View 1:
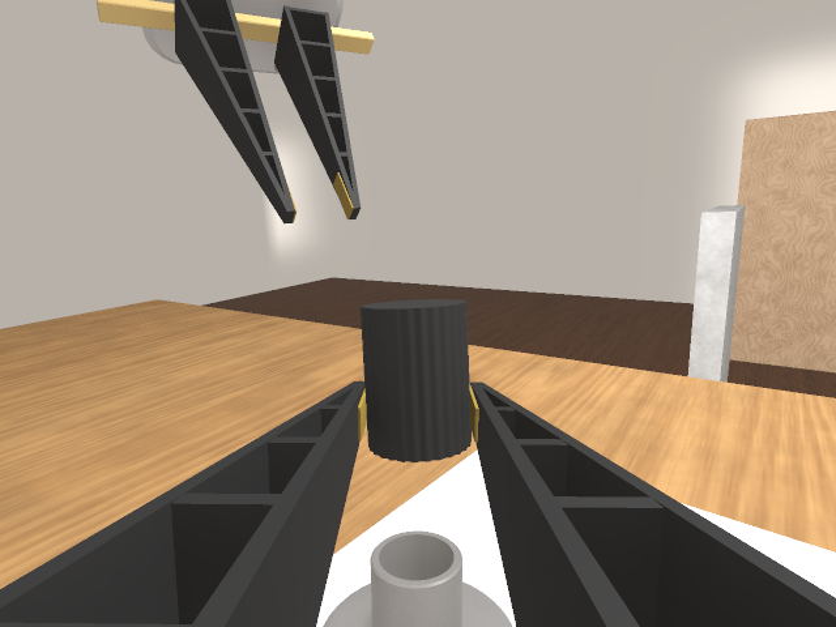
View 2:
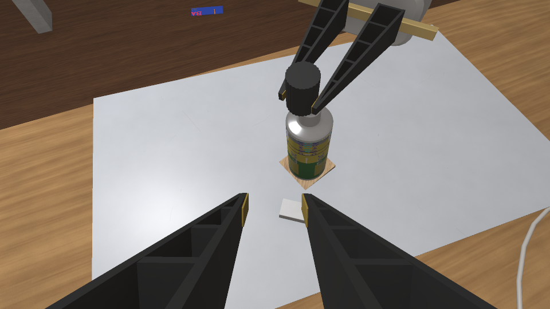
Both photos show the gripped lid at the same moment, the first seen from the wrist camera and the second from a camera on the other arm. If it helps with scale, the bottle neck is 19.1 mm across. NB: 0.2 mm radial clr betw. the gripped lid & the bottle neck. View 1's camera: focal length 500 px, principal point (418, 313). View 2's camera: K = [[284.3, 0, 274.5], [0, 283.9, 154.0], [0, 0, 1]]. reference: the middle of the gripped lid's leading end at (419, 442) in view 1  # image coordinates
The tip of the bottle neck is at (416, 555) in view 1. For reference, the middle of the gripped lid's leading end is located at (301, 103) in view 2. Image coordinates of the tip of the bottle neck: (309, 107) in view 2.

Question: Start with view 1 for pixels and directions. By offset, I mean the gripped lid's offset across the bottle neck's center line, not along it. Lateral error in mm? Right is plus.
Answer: 1.0 mm

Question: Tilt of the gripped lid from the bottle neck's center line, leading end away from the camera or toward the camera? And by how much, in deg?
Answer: Toward, 2°

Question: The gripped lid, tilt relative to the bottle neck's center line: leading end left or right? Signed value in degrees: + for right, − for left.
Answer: +2

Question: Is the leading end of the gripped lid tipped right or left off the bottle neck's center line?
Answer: Right

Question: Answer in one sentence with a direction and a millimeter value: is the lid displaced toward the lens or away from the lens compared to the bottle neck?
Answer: It is displaced 12.6 mm away from the lens.

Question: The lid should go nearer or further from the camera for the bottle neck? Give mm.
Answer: Nearer, 12.6 mm.
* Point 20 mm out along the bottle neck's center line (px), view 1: (415, 464)
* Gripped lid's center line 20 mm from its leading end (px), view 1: (415, 355)
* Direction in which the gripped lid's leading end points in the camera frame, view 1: [0.05, 0.99, 0.10]
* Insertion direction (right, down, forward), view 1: [0.01, 0.99, 0.13]
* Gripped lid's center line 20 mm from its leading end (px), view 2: (302, 86)
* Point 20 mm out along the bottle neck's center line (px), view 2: (310, 91)
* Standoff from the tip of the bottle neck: 19.6 mm
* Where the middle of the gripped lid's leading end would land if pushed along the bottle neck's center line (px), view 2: (301, 118)
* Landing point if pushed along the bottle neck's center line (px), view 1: (420, 522)
